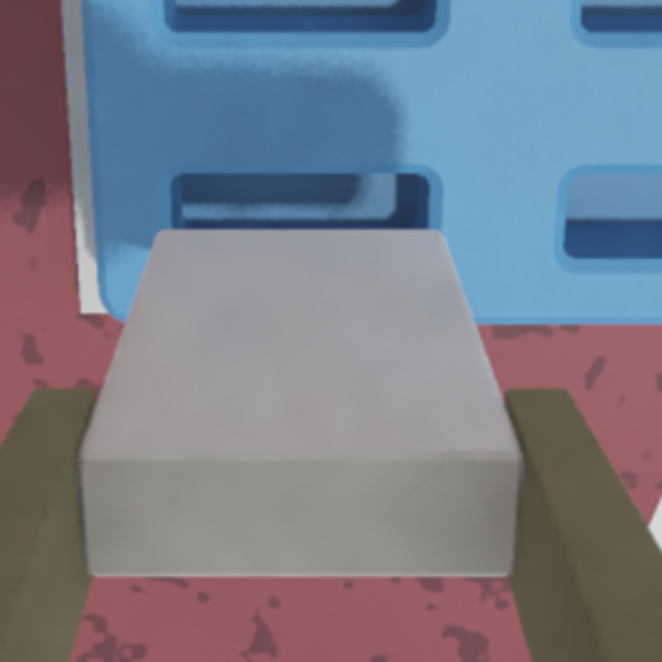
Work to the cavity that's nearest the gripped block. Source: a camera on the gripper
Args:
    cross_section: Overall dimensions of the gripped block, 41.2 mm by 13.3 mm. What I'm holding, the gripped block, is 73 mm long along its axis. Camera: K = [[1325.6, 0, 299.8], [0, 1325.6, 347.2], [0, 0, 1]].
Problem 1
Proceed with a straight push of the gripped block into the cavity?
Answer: Yes. It's lined up and straight, so slide it straight in.
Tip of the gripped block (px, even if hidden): [300, 272]
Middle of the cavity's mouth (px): [300, 220]
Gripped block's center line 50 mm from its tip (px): [300, 415]
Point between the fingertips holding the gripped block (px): [300, 465]
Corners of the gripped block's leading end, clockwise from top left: [159, 232], [440, 232], [437, 311], [163, 311]
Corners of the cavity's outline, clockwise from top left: [168, 176], [431, 176], [428, 262], [171, 262]
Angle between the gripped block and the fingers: 0.0°
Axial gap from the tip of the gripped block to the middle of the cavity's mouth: 27.8 mm
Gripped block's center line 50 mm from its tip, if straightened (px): [300, 415]
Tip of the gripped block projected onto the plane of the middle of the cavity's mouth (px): [300, 219]
